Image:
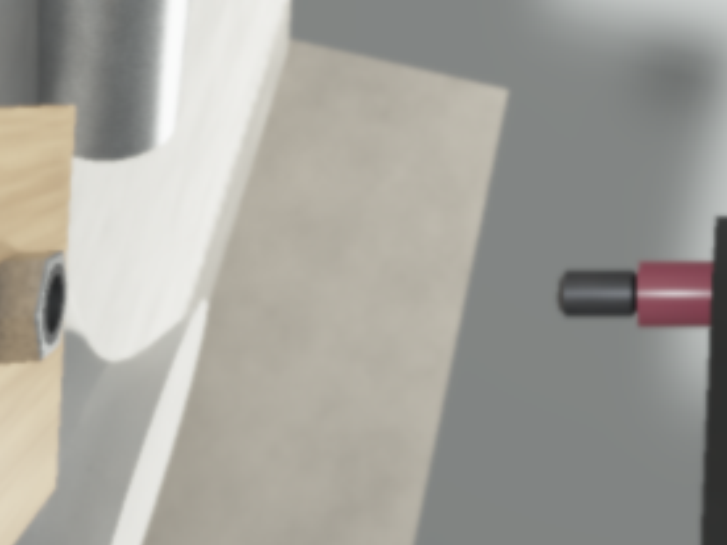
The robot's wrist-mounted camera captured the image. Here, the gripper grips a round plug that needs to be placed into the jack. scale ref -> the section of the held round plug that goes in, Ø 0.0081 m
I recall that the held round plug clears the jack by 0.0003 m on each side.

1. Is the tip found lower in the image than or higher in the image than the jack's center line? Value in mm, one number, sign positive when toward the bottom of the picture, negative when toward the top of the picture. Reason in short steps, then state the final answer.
Tip at x=560, y=293, jack at x=54, y=303
Gap along the axis ≈ 76.9 mm
Pushed straight in, it lands at x=49, y=331
Its miss has a component of 28.2 px toward the bottom of the picture
Scale that way ≈ 7.0 px/mm
Offset = 28.2 / 7.0 = 4.0 mm
Final answer: 4.0
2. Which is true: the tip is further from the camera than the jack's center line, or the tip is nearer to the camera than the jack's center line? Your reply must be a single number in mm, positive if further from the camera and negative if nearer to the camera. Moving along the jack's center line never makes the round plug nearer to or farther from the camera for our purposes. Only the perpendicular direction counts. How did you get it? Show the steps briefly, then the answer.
Tip at x=560, y=293, jack at x=54, y=303
Gap along the axis ≈ 76.9 mm
Pushed straight in, it lands at x=49, y=331
Its miss has a component of 1.9 px nearer to the camera
Scale that way ≈ 1.84 px/mm
Offset = 1.9 / 1.84 = 1.0 mm
Final answer: -1.0
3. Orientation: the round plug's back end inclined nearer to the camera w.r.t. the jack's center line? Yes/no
yes
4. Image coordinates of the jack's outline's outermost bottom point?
x=51, y=333
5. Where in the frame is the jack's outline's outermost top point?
x=57, y=274
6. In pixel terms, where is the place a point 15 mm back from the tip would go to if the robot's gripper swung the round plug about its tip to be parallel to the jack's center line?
x=641, y=287
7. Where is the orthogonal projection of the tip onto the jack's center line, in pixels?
x=558, y=270
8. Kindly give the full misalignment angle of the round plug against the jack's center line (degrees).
20
